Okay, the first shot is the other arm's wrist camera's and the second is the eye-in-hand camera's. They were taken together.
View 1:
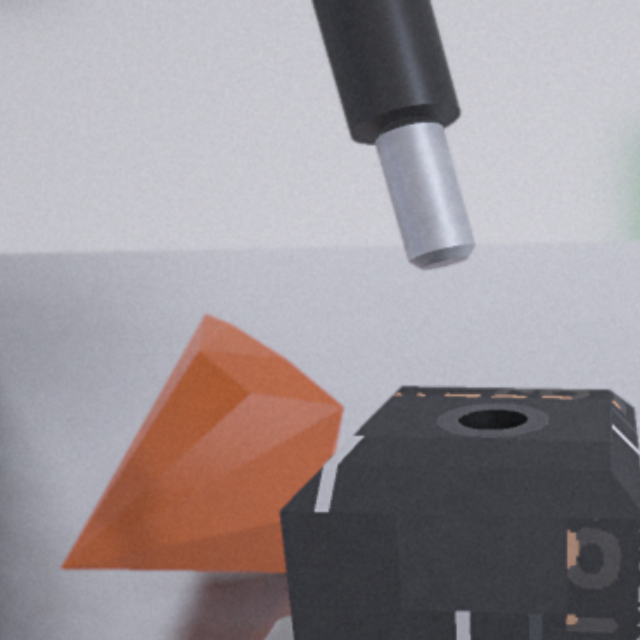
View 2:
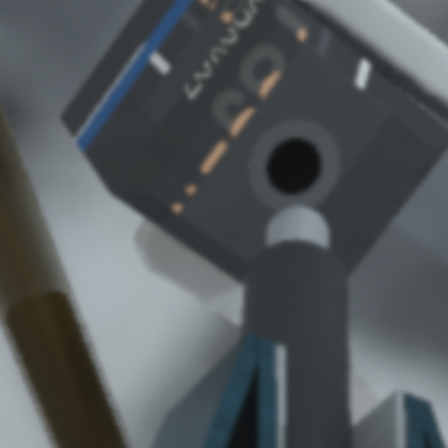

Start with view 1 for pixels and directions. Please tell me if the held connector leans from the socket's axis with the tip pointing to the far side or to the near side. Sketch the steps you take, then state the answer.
If it were straight, the held connector would be seen about 84° from end-on
It's seen about 97° from end-on
Its tail end leans 97 - 84 = 13° to the far side, so its tip points to the near side
Final answer: Near side
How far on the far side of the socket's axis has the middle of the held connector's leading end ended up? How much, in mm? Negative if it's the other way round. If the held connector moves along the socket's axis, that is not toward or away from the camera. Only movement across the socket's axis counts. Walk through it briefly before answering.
View 1: tip at [445, 263], socket at [493, 419]
View 2: tip at [298, 231], socket at [294, 166]
Let g be the gap along the axis, d the offset away from view 1's camera, and s the offset to the right in view 1
s ≈ -3.5 mm
In view 1 it looks 12.5 mm out along the axis: 0.95 g + 0.3 d + 0.01 s = 12.5
In view 2 it looks 4.2 mm out along the axis: 0.4 g - 0.87 d - 0.27 s = 4.2
Solving: g = 12.6 mm, d = 2.0 mm
Final answer: 2.0
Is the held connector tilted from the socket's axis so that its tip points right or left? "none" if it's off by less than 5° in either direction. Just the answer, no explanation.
Right
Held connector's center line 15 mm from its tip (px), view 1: [392, 73]
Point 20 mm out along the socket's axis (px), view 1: [487, 164]
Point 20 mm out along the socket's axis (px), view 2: [361, 232]
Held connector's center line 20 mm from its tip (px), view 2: [294, 337]
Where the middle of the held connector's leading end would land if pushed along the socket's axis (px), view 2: [260, 189]
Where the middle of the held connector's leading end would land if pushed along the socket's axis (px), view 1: [451, 414]
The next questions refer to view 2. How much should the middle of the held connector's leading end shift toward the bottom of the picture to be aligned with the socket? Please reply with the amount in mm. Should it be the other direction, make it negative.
-2.0
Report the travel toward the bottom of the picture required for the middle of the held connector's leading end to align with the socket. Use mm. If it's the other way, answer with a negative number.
-2.0
